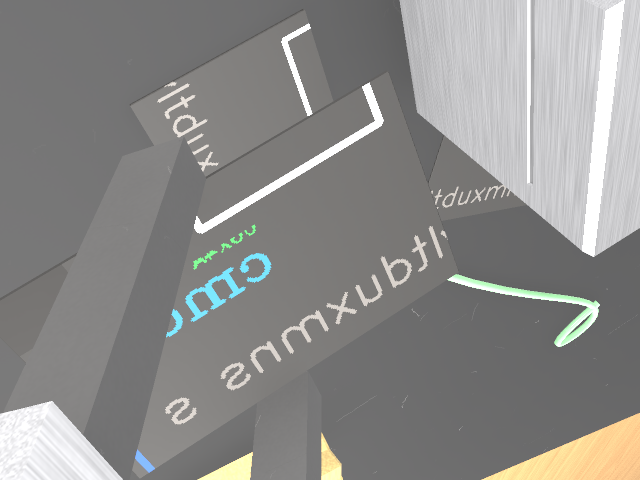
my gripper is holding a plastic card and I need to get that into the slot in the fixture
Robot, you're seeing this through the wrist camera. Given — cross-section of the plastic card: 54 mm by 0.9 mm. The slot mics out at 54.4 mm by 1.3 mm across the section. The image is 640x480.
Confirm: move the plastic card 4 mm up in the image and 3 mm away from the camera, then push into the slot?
Not yet. Turn the plastic card 13.4° clockwise, as seen from its back end. Then make that move, and guide it straight in.

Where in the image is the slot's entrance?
[530, 100]

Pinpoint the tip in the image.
[427, 181]

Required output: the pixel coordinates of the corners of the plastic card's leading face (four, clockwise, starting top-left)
[389, 76], [391, 77], [458, 267], [456, 265]

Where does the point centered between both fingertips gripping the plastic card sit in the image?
[236, 291]

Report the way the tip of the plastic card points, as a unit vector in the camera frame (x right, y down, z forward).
[0.84, -0.52, 0.13]

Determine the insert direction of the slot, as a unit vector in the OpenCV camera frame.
[0.85, -0.49, 0.16]

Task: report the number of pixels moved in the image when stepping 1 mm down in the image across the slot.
4.4

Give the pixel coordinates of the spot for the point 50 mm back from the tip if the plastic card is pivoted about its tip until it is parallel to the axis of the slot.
[221, 301]

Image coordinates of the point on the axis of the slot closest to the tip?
[413, 167]

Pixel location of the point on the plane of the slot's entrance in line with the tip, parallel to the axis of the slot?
[546, 112]
